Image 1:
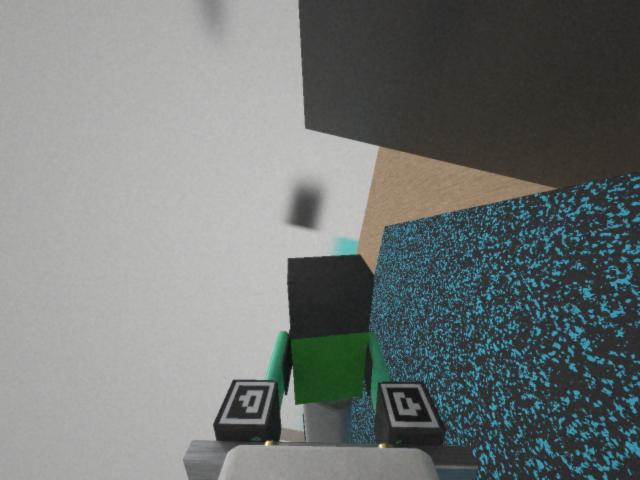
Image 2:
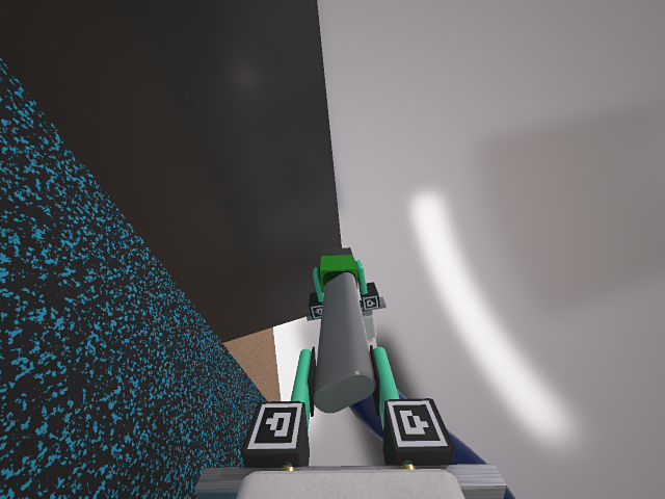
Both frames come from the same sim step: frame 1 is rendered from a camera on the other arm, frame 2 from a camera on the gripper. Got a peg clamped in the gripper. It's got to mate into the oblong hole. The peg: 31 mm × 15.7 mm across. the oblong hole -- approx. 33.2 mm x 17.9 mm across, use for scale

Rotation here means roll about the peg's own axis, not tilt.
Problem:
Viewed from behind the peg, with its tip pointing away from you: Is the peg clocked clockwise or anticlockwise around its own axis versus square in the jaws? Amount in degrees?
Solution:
31.1 degrees anticlockwise
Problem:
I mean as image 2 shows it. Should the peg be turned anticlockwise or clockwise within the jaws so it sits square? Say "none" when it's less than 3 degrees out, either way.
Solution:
Clockwise
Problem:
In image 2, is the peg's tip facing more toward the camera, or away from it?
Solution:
Away
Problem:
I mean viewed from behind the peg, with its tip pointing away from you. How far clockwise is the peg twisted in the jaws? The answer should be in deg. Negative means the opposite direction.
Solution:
-31.1
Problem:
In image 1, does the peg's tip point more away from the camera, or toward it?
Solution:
Toward
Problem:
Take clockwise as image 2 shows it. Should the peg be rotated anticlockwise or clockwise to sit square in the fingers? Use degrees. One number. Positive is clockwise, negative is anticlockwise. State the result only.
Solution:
31.1
